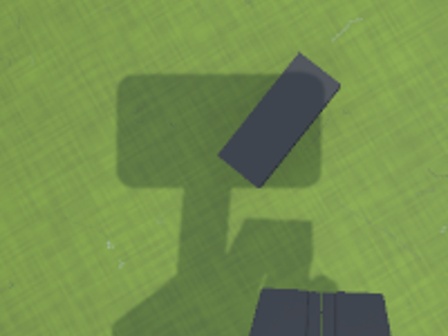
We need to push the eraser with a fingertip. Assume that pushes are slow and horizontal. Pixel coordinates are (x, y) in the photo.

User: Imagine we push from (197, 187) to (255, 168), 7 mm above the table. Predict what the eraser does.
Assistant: It slides, and turns counterclockwise by about 20° (seen from above).
